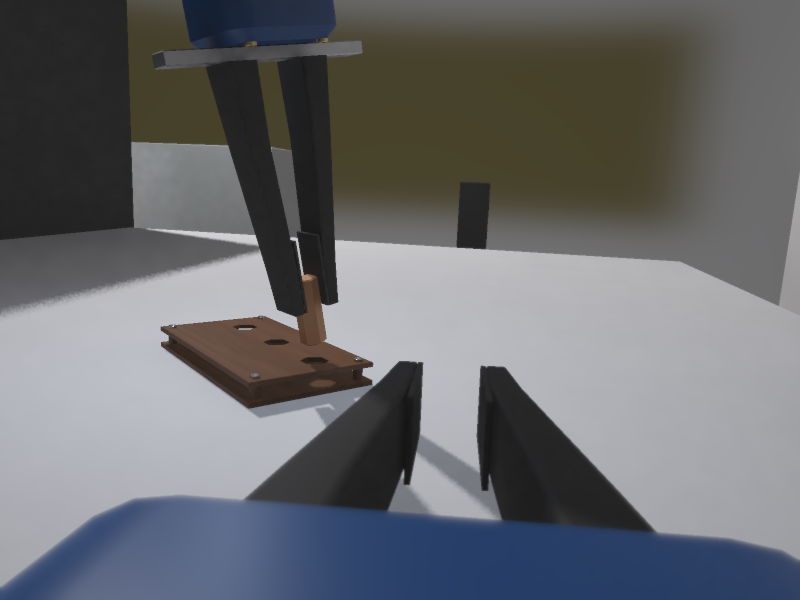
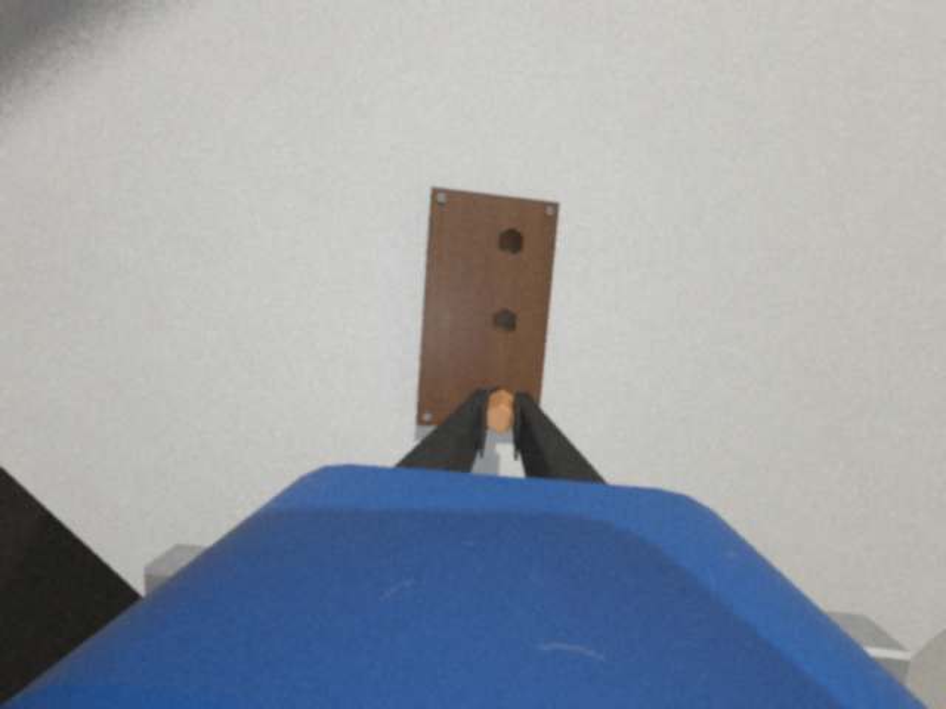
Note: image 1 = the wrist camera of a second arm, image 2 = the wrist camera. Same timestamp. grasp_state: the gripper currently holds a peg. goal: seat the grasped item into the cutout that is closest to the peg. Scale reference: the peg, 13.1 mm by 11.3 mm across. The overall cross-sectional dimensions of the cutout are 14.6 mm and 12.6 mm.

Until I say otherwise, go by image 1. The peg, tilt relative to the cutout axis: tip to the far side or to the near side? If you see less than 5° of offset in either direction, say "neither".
Far side
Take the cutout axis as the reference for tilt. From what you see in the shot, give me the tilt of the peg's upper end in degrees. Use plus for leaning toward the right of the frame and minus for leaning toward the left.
-10°
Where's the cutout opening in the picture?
(314, 360)
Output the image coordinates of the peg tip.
(314, 341)
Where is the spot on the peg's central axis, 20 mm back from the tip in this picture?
(307, 304)
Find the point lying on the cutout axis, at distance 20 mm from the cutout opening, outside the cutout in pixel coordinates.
(315, 321)
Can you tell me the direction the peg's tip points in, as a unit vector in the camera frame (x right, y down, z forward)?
[0.11, 0.94, 0.32]
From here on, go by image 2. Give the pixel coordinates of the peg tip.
(501, 401)
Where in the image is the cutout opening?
(497, 399)
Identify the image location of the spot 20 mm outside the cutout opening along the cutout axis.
(505, 408)
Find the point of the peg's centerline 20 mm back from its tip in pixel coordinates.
(500, 411)
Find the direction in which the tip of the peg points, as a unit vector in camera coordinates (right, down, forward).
[0.09, -0.10, 0.99]
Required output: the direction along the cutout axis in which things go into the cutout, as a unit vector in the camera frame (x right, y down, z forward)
[-0.12, -0.10, 0.99]
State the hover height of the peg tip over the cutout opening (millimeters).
9.5 mm
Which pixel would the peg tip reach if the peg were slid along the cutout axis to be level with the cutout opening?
(497, 397)
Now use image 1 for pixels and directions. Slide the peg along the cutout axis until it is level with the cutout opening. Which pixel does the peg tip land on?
(313, 359)
